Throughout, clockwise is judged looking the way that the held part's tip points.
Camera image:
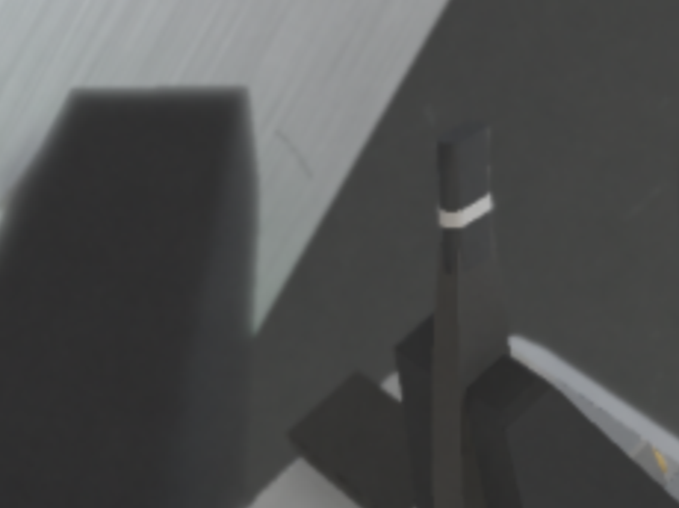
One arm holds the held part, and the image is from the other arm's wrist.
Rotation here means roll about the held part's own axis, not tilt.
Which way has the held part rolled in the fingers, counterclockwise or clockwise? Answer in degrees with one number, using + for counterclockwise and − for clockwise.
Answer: -14
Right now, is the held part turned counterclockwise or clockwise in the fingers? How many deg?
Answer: 14° clockwise
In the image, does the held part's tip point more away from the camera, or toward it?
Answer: toward
